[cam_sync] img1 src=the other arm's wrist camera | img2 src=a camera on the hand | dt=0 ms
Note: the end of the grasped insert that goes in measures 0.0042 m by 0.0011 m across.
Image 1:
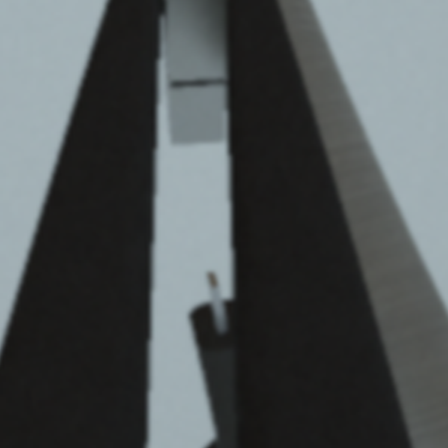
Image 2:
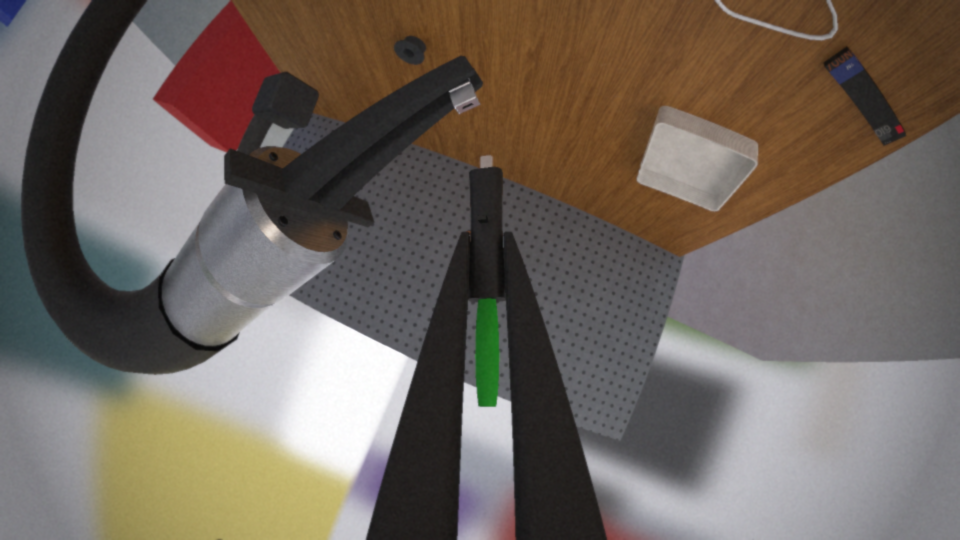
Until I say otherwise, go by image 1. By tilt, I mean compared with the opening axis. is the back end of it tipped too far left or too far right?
right
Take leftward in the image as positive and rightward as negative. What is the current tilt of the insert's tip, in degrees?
8°
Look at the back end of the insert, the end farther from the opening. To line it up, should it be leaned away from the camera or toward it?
Away
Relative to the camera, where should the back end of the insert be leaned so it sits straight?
Away from the camera
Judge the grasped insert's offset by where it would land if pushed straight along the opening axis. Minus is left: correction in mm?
-2.0 mm
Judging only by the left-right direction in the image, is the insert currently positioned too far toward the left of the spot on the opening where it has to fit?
No
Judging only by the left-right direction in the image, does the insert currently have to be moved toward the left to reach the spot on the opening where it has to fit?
Yes
